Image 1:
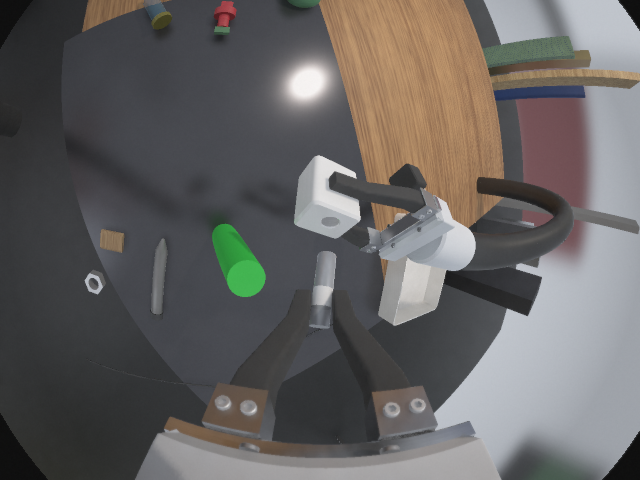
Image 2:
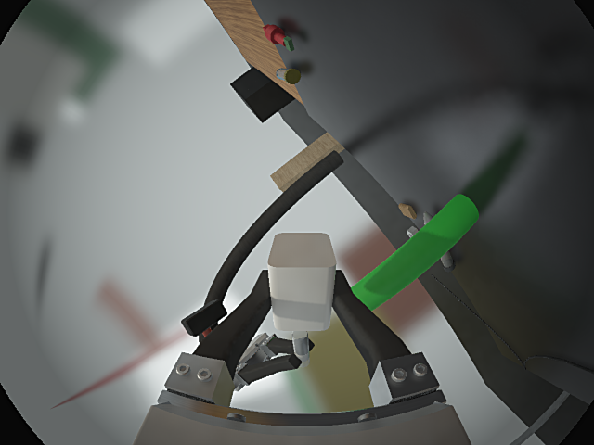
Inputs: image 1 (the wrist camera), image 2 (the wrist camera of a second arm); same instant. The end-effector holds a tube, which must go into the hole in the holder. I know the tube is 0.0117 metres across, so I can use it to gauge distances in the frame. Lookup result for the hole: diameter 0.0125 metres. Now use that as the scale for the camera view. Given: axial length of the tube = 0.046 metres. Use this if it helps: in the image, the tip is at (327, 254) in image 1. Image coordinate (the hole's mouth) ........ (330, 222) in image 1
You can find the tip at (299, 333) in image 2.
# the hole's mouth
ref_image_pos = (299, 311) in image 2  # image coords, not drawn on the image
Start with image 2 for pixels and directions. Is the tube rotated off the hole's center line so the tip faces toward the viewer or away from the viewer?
toward
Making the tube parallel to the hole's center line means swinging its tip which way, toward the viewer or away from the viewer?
away
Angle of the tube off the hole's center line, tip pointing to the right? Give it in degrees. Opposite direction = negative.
-3
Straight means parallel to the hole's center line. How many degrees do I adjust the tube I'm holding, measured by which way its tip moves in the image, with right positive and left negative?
3°
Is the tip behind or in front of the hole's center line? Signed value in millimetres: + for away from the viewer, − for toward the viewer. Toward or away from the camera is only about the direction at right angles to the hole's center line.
2
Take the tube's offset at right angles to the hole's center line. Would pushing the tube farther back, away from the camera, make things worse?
Yes
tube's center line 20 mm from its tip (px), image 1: (323, 284)
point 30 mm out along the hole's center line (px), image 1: (330, 262)
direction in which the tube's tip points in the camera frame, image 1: [0.10, -0.84, 0.53]
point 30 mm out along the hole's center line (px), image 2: (299, 339)
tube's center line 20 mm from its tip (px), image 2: (301, 347)
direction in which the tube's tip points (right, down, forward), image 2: [-0.05, -0.92, -0.39]
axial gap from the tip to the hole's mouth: 25 mm
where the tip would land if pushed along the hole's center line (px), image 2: (299, 309)
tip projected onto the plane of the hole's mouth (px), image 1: (327, 221)
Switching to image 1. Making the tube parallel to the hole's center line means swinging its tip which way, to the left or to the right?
left
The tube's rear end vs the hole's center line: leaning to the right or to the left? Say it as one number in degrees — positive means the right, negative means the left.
-5
